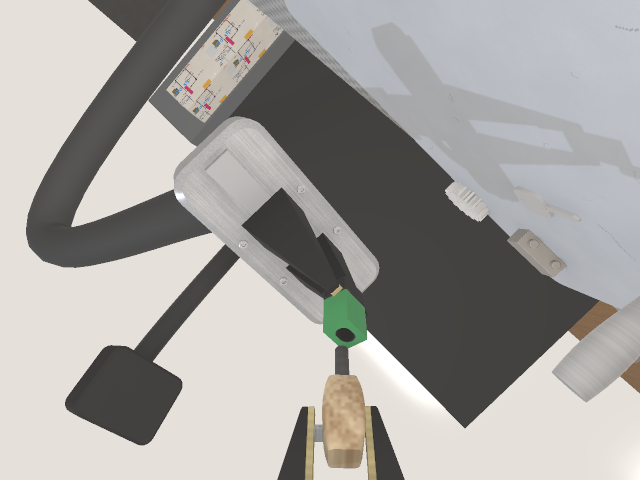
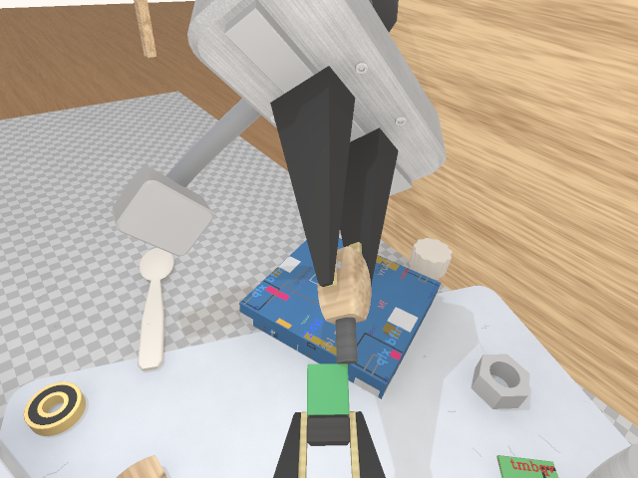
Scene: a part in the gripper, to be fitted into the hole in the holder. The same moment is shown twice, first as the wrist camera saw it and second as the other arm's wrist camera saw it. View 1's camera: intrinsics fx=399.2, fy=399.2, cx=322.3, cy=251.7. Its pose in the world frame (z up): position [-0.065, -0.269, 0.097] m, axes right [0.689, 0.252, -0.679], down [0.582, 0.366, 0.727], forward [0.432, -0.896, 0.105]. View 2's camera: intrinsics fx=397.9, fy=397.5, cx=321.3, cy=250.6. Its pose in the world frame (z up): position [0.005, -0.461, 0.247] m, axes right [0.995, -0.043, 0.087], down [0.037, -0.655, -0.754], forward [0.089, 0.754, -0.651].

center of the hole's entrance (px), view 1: [345, 335]
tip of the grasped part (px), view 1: [341, 351]
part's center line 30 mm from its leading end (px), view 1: [343, 428]
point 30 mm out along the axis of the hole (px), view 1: [348, 412]
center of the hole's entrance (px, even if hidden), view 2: [327, 367]
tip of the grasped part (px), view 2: [347, 362]
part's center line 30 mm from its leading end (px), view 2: [344, 278]
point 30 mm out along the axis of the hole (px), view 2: [326, 285]
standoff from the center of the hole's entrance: 0.2 mm
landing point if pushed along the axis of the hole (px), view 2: [347, 363]
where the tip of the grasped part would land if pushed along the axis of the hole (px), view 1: [341, 351]
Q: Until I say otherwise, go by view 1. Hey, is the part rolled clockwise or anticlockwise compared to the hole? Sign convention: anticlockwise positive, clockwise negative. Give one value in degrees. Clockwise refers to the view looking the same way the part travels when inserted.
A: -37
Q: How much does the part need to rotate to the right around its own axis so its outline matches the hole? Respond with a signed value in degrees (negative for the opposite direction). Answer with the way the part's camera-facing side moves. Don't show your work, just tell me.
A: -37
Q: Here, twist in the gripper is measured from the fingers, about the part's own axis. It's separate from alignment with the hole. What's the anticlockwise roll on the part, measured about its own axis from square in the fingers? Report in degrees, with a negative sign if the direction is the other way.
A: -2
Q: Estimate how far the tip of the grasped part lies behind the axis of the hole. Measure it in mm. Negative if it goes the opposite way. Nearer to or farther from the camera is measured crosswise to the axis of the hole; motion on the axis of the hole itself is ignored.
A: 8.9
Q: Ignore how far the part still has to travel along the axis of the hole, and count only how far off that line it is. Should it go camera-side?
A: Yes.
